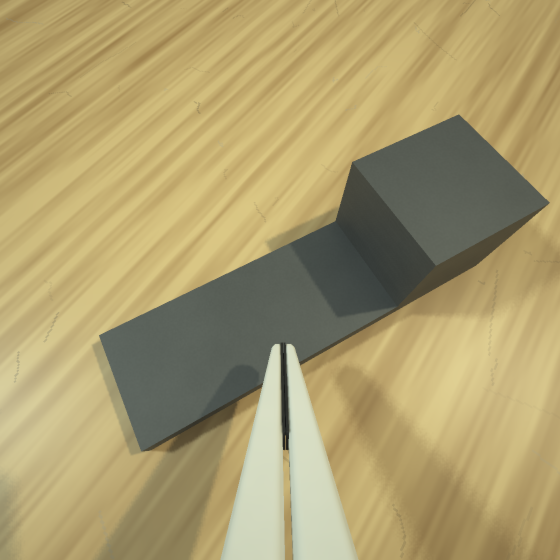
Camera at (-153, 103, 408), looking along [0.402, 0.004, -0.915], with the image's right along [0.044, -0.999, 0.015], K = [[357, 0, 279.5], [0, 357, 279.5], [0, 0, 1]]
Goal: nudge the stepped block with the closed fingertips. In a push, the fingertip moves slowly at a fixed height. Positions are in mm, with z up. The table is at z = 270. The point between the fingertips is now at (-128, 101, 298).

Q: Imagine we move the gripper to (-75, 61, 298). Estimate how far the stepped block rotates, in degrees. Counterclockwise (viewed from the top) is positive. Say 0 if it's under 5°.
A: 0

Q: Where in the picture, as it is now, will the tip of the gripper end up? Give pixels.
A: (396, 212)

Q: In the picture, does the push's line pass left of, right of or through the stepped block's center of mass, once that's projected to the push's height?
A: Through it
